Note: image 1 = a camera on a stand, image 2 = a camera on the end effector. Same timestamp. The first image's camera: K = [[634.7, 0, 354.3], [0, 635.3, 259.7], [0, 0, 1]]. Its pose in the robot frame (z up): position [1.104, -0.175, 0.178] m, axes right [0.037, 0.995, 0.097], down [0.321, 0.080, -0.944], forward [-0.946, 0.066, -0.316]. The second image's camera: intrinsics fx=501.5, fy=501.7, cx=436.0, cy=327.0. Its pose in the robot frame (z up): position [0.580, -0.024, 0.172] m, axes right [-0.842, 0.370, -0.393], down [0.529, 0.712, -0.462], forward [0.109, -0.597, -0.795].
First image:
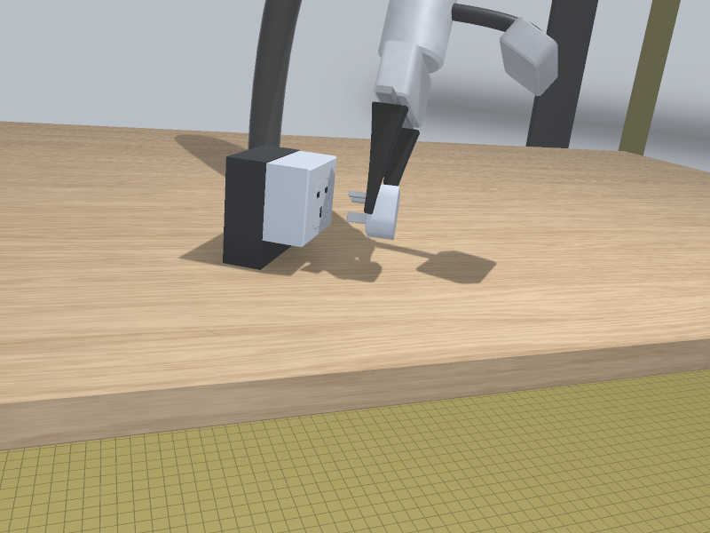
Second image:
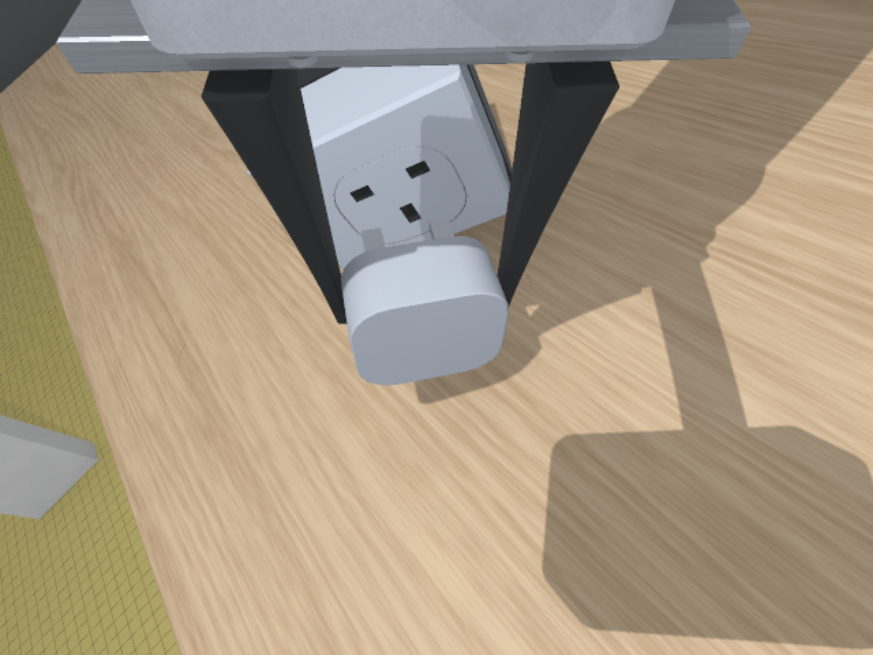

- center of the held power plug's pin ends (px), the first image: x=348, y=207
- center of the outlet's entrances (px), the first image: x=321, y=203
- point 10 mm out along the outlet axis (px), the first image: x=332, y=205
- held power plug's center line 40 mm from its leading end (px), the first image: x=396, y=213
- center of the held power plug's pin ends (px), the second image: x=406, y=248
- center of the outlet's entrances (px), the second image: x=401, y=200
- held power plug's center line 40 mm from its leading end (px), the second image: x=431, y=344
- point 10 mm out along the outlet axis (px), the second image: x=403, y=219
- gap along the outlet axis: 0.0236 m
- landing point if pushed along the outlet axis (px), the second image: x=401, y=199
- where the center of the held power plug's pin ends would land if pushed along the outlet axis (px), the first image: x=321, y=203
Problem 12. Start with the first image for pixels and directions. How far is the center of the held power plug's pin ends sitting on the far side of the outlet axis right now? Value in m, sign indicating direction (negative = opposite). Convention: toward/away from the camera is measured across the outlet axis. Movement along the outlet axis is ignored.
0.0000
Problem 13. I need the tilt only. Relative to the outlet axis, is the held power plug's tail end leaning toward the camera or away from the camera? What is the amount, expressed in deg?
away, 6°
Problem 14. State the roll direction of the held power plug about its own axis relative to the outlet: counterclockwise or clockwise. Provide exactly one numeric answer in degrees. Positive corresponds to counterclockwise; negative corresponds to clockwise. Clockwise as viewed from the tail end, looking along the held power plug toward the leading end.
-23
